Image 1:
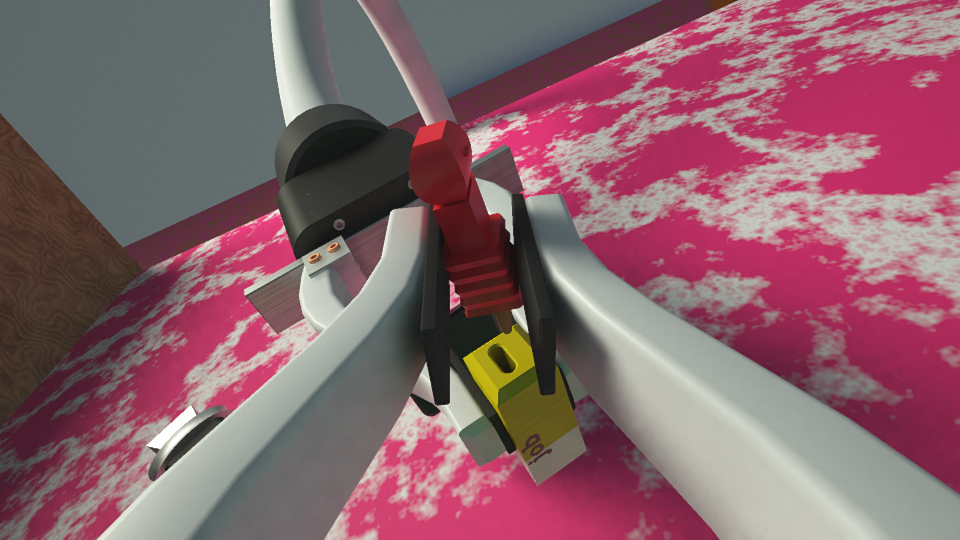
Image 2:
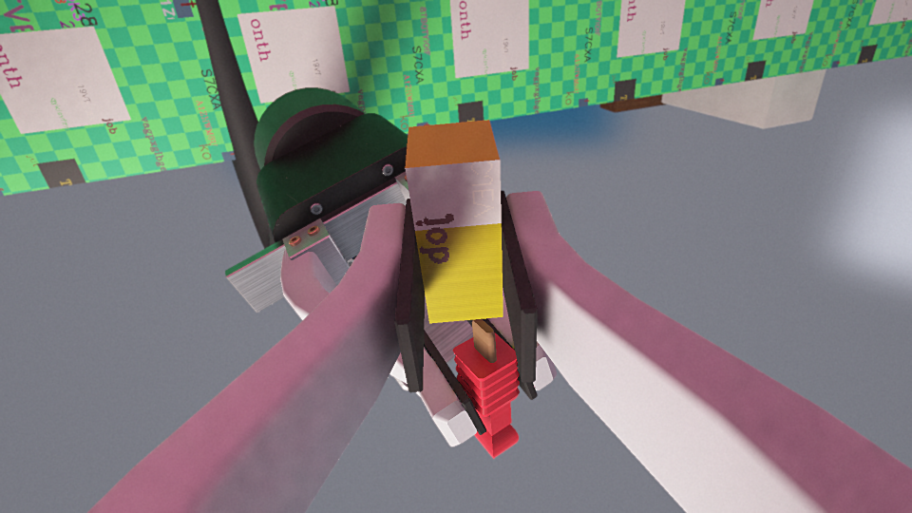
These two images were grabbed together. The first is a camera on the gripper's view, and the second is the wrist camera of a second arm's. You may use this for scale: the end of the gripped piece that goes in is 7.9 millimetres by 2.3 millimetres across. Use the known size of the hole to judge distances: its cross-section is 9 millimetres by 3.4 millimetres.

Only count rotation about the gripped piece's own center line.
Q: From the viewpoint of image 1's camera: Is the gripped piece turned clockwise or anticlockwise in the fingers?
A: Clockwise
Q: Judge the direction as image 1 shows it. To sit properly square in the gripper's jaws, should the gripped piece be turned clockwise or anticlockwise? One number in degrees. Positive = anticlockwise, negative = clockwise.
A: 7
